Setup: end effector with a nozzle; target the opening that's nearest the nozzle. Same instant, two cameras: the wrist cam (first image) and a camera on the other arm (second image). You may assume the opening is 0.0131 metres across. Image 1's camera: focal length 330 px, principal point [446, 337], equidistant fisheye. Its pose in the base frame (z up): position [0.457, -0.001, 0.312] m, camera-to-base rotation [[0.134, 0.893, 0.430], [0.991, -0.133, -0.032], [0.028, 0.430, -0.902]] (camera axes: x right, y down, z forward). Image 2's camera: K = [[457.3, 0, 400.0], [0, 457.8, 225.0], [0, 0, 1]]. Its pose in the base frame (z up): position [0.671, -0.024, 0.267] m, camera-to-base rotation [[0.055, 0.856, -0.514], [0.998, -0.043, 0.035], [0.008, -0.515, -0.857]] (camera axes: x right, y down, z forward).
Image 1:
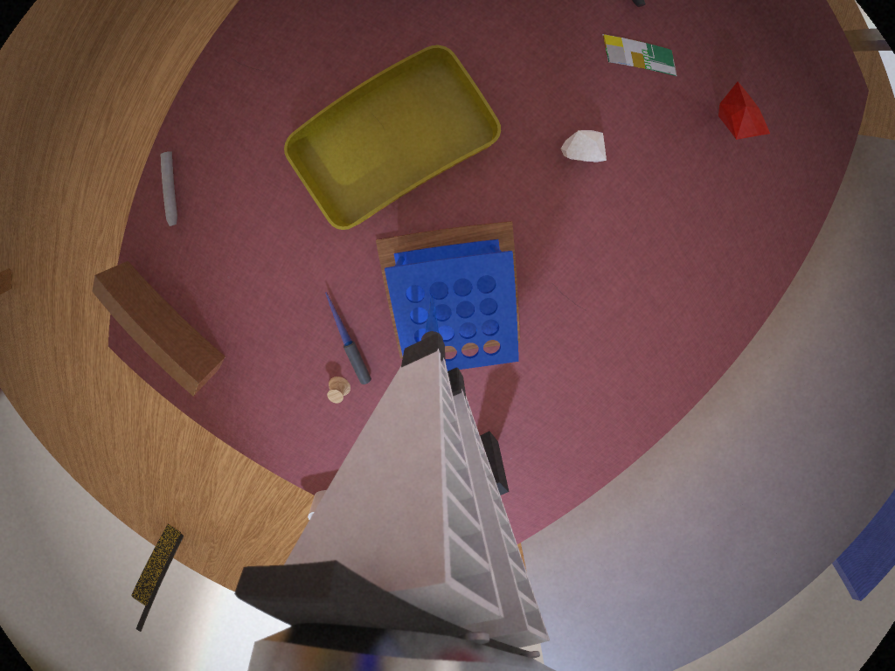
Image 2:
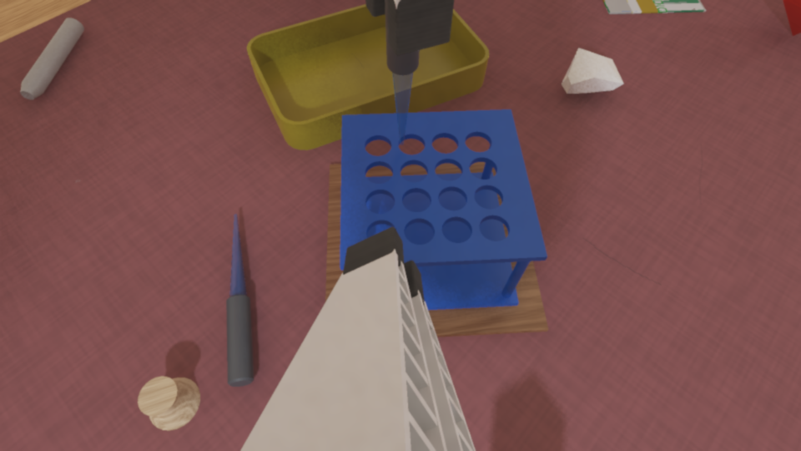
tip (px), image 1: [432, 296]
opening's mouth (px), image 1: [438, 290]
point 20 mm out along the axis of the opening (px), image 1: [439, 300]
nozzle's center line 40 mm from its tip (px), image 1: [432, 327]
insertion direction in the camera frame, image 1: [-0.03, -0.43, 0.90]
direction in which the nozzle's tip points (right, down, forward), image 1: [-0.04, -0.55, 0.84]
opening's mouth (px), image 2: [411, 144]
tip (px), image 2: [401, 143]
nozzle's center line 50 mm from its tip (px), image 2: [402, 69]
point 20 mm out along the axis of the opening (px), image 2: [412, 114]
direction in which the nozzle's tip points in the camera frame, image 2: [0.00, 0.39, 0.92]
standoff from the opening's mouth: 3 mm
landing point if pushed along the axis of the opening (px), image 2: [401, 148]
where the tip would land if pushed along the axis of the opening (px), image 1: [432, 295]
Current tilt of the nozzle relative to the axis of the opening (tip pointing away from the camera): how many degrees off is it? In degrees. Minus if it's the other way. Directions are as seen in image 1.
-8
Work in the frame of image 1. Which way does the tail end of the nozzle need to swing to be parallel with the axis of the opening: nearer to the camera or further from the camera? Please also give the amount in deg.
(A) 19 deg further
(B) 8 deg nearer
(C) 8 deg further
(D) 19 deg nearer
B
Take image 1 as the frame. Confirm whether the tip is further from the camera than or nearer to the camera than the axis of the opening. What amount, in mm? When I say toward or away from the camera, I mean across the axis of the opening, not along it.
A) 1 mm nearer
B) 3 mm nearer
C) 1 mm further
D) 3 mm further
D
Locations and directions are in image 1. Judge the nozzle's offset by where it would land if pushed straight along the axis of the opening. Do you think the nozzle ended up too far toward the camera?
No
